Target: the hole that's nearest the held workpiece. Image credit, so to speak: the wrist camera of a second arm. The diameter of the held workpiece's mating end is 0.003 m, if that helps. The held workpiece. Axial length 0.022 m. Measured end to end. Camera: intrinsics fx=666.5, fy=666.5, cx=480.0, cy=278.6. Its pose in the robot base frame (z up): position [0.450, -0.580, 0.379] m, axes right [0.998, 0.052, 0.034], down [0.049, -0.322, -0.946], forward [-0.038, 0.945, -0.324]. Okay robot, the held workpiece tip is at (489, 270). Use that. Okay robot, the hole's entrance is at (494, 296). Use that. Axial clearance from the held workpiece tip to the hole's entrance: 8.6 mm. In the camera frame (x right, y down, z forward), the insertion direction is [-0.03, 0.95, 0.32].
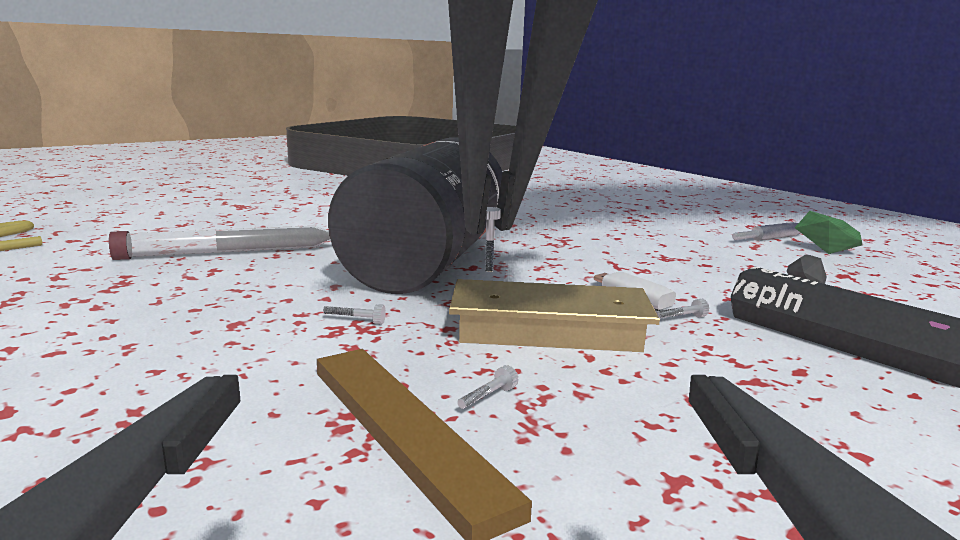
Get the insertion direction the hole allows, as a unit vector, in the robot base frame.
[0.00, 0.00, -1.00]
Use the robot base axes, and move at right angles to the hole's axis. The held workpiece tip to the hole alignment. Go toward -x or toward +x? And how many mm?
+x, 2.4 mm
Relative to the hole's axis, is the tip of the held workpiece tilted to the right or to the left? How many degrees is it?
Right, 1°
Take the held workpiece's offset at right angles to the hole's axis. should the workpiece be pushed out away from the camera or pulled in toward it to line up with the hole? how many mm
pulled in toward the camera, 2.8 mm
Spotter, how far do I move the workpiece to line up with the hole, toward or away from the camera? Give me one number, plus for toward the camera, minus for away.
+2.8 mm
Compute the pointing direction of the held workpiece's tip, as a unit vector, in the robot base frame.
[0.01, -0.01, -1.00]
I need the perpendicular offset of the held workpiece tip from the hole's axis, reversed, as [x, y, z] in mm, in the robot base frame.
[2.4, -2.7, 0.0]
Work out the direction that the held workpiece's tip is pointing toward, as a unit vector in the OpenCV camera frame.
[-0.02, 0.95, 0.31]
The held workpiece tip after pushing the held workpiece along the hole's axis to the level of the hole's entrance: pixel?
(488, 293)
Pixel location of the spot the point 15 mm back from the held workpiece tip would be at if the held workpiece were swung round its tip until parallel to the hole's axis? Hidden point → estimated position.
(490, 229)
